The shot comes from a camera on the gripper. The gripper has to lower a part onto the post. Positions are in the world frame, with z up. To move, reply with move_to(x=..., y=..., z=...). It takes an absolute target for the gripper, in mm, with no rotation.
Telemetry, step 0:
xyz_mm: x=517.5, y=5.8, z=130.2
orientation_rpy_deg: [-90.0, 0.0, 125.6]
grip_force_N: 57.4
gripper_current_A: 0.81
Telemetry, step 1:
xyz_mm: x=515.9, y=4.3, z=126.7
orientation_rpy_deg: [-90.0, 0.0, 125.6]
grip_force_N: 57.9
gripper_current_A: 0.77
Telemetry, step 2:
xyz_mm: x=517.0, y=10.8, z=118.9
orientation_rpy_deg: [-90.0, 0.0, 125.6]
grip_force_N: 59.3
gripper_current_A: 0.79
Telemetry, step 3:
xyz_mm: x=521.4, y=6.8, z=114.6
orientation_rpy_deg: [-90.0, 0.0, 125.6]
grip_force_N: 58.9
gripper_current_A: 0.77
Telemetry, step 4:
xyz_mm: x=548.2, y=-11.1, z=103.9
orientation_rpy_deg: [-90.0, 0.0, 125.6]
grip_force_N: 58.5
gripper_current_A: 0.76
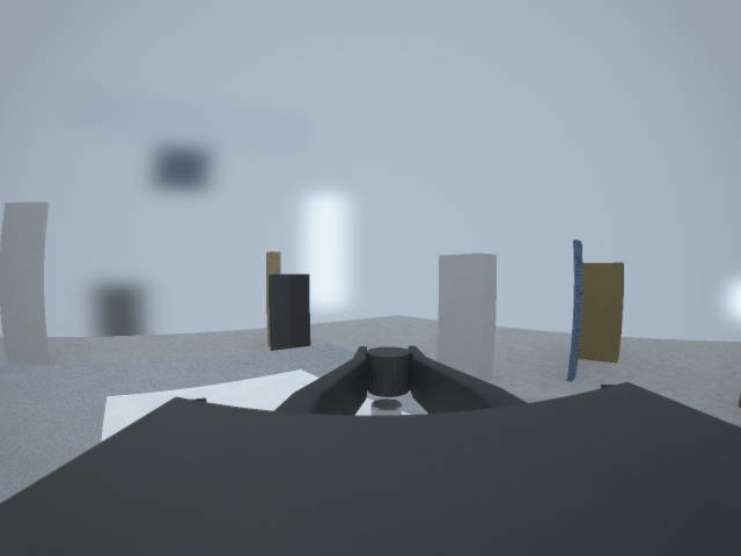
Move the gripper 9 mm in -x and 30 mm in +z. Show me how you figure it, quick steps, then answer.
Now at x=548.2, y=-11.1, z=103.9
Move by x=-9.0, y=0.0, z=30.0
x: 548.2 - 9.0 = 539.2
y: -11.1 + 0.0 = -11.1
z: 103.9 + 30.0 = 133.9
Answer: move_to(x=539.2, y=-11.1, z=133.9)
